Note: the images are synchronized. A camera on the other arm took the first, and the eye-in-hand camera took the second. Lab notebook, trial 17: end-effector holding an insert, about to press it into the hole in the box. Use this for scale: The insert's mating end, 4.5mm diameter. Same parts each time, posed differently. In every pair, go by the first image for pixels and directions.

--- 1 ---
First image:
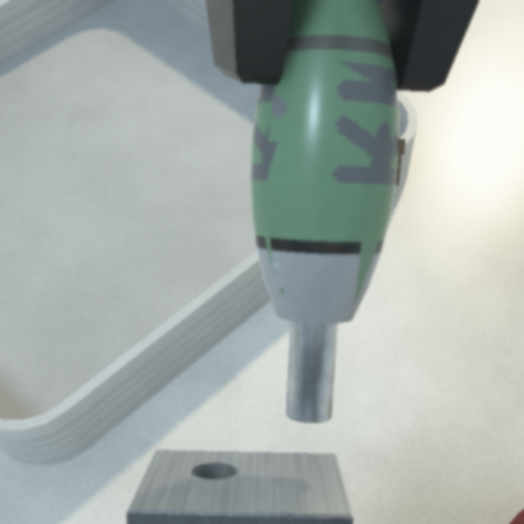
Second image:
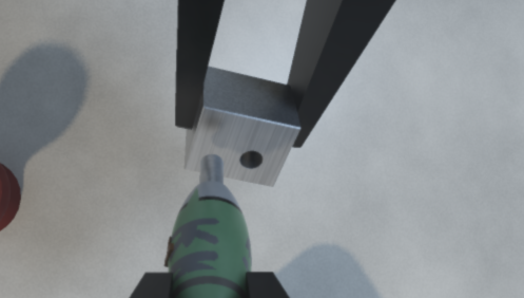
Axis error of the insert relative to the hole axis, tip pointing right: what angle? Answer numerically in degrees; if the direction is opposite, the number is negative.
-1.5
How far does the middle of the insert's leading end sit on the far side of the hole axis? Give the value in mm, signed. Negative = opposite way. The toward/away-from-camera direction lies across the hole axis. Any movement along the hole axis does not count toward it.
-2.6
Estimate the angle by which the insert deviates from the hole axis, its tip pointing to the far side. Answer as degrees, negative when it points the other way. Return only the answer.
1.8
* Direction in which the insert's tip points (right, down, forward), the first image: [-0.03, 0.97, 0.23]

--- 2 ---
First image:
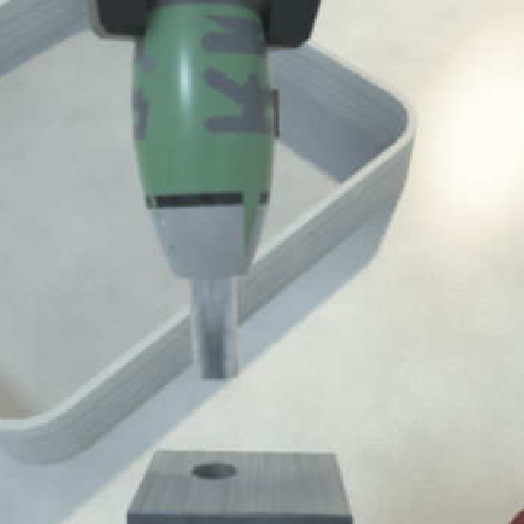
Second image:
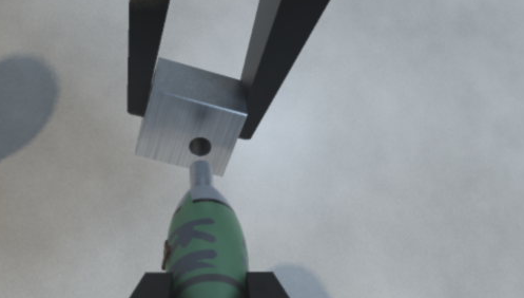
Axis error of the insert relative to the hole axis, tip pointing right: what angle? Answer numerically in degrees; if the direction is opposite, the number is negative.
2.8
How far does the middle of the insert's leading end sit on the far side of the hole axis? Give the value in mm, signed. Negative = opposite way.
-1.5
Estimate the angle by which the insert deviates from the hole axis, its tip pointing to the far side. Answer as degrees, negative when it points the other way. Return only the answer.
0.2
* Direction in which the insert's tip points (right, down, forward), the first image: [0.04, 0.98, 0.20]

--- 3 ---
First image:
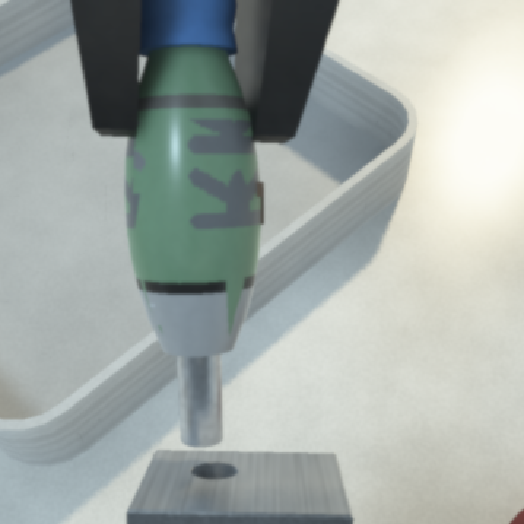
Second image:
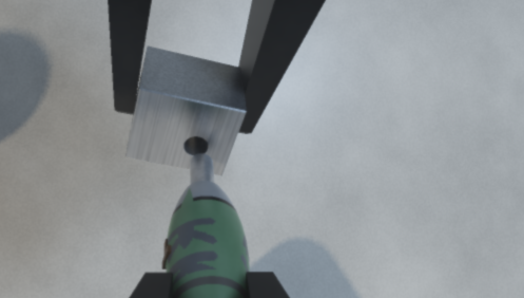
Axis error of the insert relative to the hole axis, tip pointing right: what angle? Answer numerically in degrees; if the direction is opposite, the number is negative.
1.8
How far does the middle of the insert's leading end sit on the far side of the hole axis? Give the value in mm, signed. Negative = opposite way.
1.5
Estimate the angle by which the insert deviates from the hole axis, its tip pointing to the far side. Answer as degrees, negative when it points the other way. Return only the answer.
2.5
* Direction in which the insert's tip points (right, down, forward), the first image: [0.02, 0.97, 0.24]
